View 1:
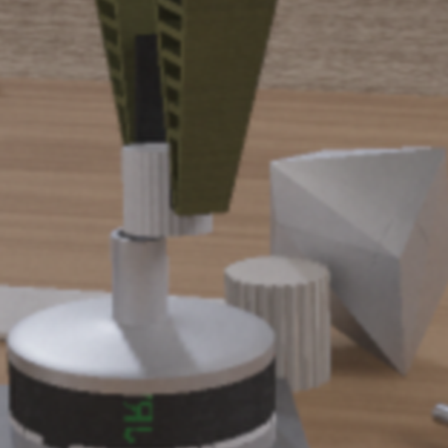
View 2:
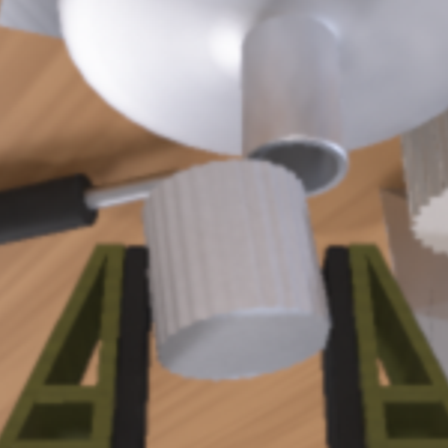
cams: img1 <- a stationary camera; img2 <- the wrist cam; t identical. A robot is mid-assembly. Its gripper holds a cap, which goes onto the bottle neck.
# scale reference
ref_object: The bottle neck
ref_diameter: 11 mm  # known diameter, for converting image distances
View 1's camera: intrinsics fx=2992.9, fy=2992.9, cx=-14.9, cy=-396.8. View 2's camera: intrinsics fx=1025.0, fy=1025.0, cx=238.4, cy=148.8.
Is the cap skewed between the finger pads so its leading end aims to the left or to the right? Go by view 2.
Left

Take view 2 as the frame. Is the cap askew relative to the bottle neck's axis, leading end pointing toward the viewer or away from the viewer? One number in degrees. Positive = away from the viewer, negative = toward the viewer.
-3.4

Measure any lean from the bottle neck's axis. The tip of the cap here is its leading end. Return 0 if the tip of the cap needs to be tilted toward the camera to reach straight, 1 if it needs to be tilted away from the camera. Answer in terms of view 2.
1

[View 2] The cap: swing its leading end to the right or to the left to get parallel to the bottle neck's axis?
Right

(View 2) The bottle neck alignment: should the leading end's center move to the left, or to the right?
Right

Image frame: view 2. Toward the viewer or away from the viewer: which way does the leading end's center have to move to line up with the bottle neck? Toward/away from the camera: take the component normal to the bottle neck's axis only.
Toward
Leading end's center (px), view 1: [167, 230]
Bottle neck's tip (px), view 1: [138, 233]
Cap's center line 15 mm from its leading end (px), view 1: [166, 152]
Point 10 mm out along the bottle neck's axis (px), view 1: [137, 183]
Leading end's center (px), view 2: [223, 204]
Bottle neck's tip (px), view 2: [295, 169]
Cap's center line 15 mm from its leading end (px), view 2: [244, 337]
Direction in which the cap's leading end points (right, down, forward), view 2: [-0.14, -0.83, 0.54]
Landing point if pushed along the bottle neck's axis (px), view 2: [223, 187]
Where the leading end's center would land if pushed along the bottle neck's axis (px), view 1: [167, 241]

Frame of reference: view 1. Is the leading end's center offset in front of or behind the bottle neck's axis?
In front

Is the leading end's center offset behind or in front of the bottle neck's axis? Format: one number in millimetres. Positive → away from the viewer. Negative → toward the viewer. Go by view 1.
-5.9
